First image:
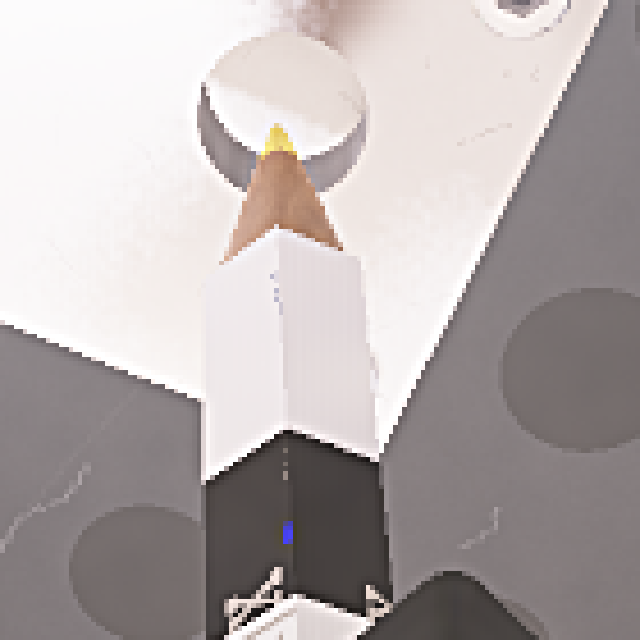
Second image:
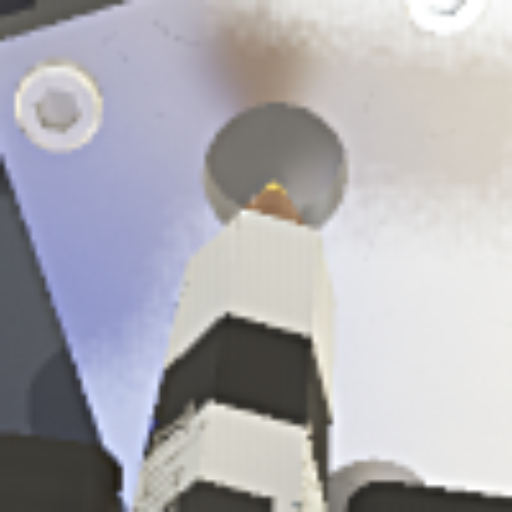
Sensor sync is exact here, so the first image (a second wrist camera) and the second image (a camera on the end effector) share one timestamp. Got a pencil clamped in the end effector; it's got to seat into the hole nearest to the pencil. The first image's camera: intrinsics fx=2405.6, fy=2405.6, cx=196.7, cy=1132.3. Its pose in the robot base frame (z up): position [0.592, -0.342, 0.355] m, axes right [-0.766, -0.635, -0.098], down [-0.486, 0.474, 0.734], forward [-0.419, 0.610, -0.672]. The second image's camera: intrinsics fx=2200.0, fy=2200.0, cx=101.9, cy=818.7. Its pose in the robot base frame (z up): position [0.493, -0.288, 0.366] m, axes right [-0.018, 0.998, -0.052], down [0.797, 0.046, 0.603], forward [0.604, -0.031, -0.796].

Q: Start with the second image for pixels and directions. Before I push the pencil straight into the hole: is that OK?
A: No. Swing the pencil's rear end 2.6° to the right and 5.2° further from the camera, pivoting on its leading end. Then slide it straight in.
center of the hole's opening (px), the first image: (282, 119)
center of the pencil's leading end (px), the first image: (277, 132)
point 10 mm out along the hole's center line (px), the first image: (270, 192)
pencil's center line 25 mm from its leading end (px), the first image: (288, 340)
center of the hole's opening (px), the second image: (275, 175)
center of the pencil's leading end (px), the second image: (274, 189)
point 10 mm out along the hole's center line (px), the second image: (276, 226)
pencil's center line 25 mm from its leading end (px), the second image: (259, 299)
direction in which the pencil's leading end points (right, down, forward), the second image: [0.10, -0.53, 0.84]
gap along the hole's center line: 2 mm
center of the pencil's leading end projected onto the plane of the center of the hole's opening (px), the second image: (274, 178)
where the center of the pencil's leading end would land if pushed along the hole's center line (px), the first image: (279, 116)
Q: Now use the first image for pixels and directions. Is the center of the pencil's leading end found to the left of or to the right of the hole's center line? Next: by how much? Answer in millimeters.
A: 0 mm
